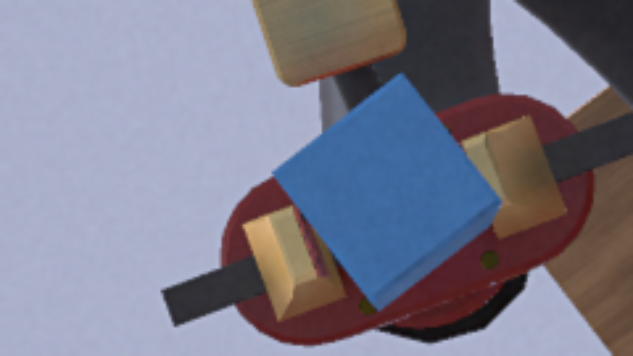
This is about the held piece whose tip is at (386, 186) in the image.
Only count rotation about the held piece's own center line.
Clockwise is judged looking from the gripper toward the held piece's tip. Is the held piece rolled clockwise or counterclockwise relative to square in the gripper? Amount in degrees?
Clockwise, 17°
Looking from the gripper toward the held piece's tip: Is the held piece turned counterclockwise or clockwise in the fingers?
Clockwise
